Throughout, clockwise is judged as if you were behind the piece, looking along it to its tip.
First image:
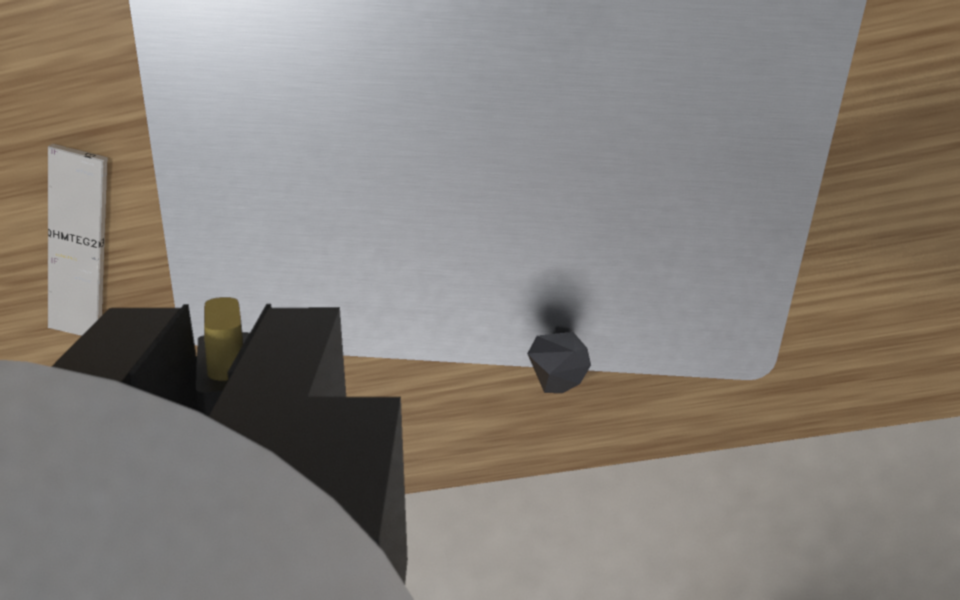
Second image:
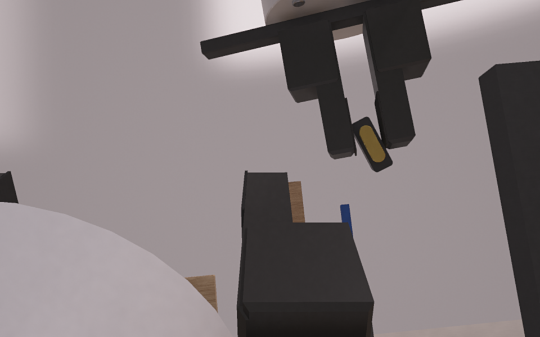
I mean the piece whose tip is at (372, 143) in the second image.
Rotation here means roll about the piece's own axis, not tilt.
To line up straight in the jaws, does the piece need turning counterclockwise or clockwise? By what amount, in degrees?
17° counterclockwise

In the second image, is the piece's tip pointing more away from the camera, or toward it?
toward

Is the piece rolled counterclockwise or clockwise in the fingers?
clockwise
